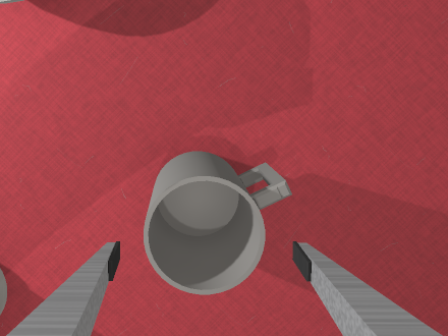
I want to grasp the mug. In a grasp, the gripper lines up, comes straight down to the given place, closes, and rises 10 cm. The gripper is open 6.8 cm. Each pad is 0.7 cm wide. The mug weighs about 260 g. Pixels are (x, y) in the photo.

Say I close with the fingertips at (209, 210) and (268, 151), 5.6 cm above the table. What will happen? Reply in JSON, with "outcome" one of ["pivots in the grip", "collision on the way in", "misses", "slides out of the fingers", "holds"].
{"outcome": "holds"}
